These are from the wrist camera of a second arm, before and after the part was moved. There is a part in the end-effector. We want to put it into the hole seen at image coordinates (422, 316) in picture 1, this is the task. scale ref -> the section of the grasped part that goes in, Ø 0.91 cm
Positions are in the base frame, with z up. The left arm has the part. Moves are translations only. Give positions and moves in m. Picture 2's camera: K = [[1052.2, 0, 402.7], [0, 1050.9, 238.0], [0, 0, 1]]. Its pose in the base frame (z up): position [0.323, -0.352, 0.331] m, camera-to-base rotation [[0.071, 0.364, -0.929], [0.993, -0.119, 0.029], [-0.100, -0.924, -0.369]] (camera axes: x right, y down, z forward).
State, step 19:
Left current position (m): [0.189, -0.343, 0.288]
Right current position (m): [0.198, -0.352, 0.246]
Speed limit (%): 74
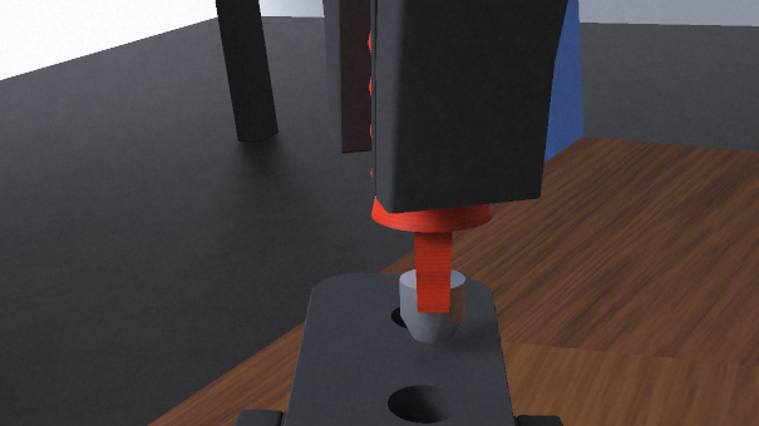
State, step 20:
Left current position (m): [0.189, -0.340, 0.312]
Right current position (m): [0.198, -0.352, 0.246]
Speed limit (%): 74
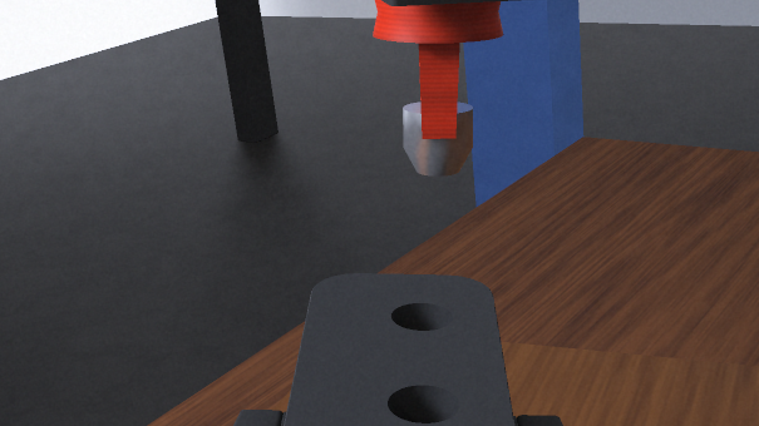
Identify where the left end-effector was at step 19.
[0.189, -0.343, 0.288]
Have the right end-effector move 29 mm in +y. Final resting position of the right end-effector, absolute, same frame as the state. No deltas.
[0.198, -0.323, 0.246]
